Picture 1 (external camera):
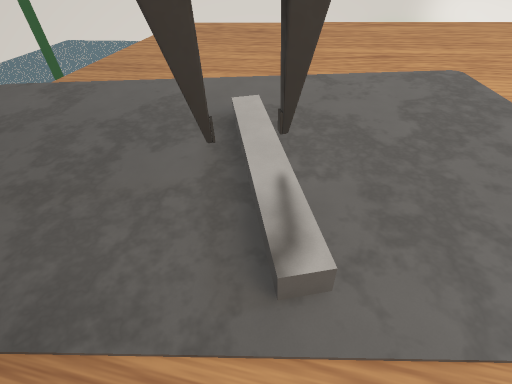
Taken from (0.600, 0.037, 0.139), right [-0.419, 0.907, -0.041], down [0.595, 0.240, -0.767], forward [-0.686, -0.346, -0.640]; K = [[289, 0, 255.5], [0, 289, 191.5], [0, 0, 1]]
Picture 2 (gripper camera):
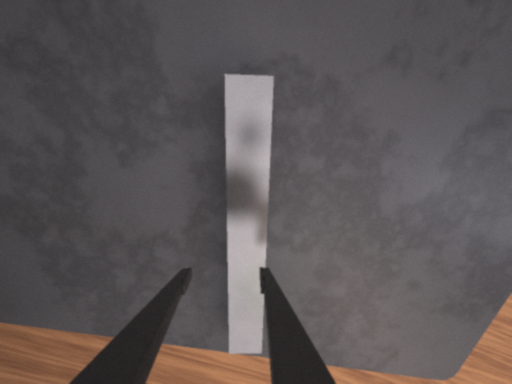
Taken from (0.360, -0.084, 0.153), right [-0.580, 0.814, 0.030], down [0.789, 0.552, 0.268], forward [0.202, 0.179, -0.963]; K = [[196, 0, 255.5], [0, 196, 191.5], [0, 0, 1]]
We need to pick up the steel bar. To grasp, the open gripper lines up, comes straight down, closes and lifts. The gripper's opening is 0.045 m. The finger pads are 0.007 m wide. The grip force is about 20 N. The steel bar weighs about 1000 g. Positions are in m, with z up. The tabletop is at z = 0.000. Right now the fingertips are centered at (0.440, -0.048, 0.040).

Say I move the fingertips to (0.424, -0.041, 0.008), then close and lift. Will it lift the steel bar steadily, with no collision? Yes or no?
Yes

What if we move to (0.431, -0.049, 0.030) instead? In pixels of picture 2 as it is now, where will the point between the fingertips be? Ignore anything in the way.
(233, 252)

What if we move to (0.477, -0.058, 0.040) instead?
(184, 300)

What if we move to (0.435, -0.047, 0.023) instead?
(232, 251)
